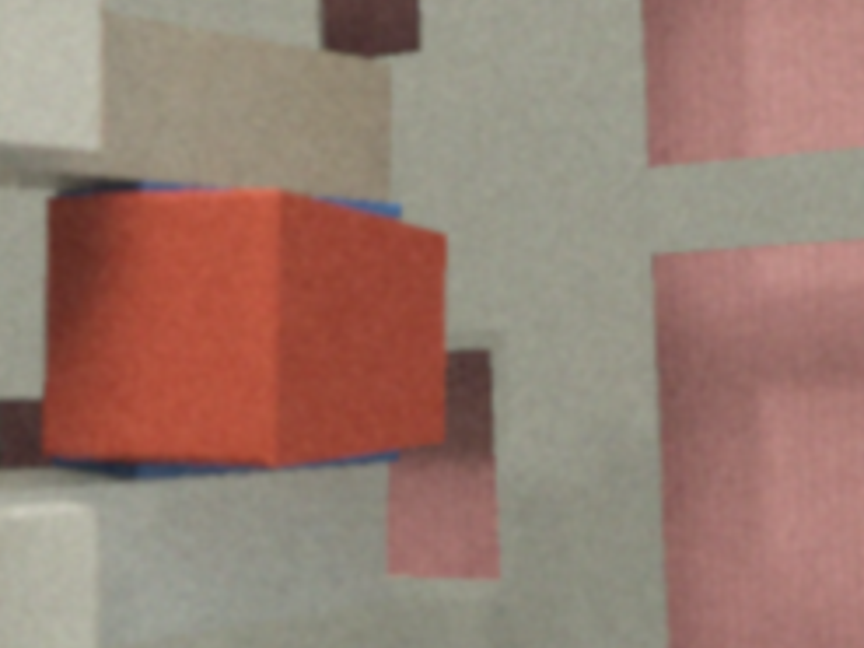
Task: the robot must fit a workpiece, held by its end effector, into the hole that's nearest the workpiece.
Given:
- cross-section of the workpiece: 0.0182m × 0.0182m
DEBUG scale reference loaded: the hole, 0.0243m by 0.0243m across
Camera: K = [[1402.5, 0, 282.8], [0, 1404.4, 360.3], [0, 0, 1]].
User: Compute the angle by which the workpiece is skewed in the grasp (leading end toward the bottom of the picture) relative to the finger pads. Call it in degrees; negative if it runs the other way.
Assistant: 1.0
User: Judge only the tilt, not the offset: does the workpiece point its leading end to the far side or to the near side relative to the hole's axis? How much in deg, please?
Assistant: 2.6° to the far side
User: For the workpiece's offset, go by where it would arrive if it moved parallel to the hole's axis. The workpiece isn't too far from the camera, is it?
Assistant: No, it isn't.
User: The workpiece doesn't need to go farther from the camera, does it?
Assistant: Yes, it does.
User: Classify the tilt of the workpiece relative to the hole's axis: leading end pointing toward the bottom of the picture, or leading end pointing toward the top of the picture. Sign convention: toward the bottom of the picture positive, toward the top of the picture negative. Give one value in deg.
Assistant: 0.7
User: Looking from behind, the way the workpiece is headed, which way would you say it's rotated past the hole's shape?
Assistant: Clockwise.
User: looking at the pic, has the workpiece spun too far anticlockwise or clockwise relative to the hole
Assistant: clockwise
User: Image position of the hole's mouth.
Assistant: (385, 465)
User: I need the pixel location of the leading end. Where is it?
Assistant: (351, 336)
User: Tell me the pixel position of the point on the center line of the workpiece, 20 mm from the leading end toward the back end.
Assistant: (255, 332)
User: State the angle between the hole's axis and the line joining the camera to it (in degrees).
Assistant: 23.7
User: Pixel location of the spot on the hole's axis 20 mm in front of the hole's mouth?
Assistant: (302, 482)
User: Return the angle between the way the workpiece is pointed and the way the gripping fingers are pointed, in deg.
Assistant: 24.7
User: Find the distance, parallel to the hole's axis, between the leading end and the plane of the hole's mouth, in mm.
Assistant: 22.8 mm
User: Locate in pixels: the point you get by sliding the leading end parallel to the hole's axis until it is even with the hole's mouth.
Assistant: (441, 337)
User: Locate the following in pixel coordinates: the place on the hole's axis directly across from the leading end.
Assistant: (289, 485)
